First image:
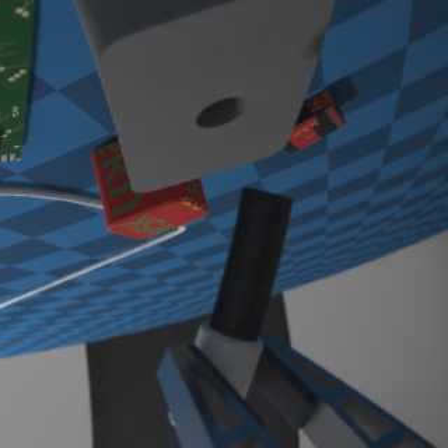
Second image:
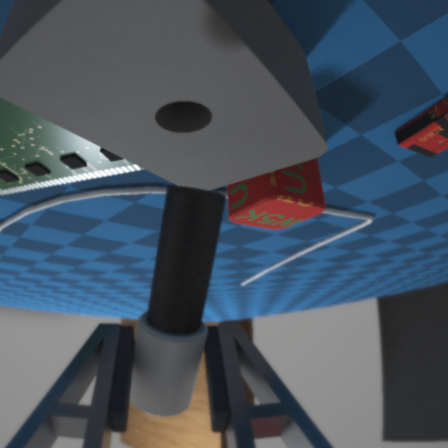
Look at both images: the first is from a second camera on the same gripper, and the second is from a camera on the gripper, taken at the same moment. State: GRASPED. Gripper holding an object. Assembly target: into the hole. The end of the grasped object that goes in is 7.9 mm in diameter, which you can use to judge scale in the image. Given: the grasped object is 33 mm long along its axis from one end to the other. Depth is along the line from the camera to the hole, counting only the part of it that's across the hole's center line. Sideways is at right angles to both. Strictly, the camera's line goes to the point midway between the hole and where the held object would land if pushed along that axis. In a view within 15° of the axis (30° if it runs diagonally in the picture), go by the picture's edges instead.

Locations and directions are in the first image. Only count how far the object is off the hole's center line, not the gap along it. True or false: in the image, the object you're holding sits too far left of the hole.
False

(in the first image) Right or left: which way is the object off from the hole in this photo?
It's off to the right.

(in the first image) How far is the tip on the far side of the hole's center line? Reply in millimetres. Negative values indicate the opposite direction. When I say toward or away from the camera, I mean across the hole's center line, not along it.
-0.4

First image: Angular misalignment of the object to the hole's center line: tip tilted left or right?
right

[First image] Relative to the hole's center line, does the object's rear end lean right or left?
left

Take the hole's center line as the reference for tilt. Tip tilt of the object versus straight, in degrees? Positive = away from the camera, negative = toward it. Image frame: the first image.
-12°

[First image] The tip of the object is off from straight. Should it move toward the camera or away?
away
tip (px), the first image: [267, 193]
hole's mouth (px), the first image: [221, 113]
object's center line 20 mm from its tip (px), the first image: [230, 339]
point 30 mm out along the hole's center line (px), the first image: [276, 323]
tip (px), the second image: [196, 191]
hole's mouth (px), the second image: [183, 117]
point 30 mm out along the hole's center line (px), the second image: [186, 322]
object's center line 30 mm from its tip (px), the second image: [162, 382]
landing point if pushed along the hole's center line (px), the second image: [193, 108]
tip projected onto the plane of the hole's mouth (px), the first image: [238, 104]
